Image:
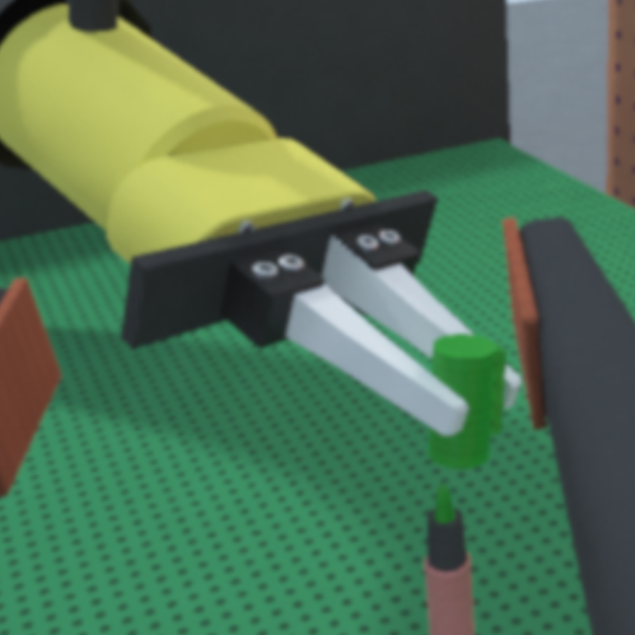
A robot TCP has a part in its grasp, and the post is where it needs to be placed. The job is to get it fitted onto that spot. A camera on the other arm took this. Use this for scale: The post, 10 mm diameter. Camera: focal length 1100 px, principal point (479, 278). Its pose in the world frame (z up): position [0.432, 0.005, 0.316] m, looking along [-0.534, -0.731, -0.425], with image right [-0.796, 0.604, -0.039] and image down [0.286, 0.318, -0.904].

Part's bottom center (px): (458, 454)
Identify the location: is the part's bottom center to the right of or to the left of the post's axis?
Right
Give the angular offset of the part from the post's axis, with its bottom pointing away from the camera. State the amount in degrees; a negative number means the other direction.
-6
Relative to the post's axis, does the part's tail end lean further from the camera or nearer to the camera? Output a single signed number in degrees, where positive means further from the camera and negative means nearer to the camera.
6
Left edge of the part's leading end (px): (428, 454)
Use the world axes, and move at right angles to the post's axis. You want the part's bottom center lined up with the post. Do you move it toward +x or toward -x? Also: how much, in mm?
+x, 4.6 mm
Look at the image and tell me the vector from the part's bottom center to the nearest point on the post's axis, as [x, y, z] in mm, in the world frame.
[4.6, -1.0, 0.0]
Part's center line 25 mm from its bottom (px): (463, 359)
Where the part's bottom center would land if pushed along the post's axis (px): (460, 482)
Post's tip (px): (442, 488)
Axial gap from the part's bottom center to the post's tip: 8.2 mm
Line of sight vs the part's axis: 62°
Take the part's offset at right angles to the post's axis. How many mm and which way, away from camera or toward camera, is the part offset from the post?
1.7 mm away from the camera.
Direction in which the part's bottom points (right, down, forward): [-0.05, 0.94, 0.32]
